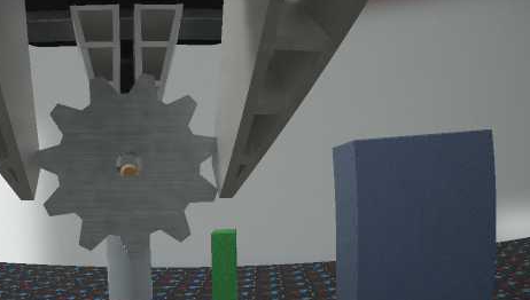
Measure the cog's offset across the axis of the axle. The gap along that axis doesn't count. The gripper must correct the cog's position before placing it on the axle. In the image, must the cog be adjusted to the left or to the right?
To the right
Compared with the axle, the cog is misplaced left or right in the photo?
Left
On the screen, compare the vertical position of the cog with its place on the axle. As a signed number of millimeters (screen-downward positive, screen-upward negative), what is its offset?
-1.4 mm
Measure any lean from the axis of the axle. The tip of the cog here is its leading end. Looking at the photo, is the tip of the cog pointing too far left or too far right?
It's pointing too far left.
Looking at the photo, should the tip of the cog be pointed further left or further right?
It should be pointed further right.
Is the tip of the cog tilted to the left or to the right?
The tip is tilted to the left.
